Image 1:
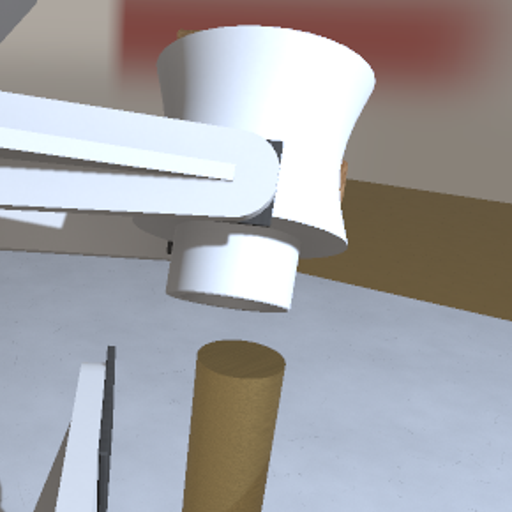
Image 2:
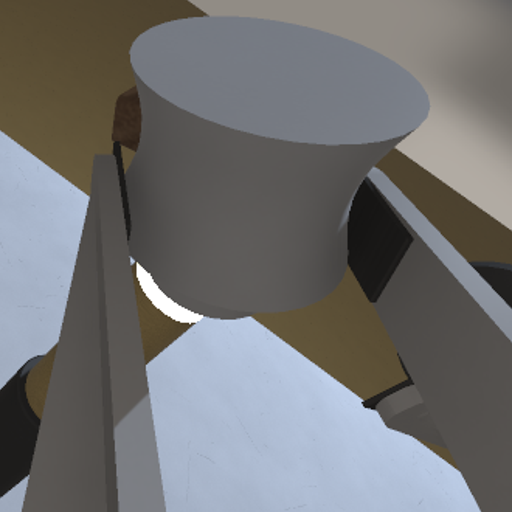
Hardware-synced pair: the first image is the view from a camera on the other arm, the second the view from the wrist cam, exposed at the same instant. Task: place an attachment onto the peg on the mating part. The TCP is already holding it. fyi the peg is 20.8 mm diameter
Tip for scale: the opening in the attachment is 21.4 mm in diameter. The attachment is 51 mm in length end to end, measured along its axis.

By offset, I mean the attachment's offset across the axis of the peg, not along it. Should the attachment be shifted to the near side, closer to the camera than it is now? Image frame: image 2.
No
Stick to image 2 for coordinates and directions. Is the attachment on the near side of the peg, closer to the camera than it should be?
Yes
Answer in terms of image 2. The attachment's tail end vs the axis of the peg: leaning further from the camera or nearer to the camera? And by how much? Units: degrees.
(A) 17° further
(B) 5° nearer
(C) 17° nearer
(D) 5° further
C
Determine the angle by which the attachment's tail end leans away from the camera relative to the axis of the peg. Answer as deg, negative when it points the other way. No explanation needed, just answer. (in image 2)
-17
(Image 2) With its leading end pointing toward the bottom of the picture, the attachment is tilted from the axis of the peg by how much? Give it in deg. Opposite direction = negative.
21
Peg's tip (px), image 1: (240, 358)
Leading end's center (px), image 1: (226, 302)
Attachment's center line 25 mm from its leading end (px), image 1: (243, 194)
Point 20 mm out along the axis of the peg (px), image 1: (251, 277)
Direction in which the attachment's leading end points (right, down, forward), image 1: [-0.16, 0.99, 0.02]
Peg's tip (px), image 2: (171, 285)
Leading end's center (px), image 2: (208, 269)
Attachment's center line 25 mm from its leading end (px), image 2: (234, 183)
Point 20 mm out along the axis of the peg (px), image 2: (223, 236)
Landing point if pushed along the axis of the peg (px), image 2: (173, 301)
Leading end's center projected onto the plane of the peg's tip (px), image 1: (220, 355)
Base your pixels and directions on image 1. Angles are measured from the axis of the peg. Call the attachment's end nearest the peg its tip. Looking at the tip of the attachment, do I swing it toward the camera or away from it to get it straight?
Away
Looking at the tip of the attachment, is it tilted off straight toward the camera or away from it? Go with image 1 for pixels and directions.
Toward
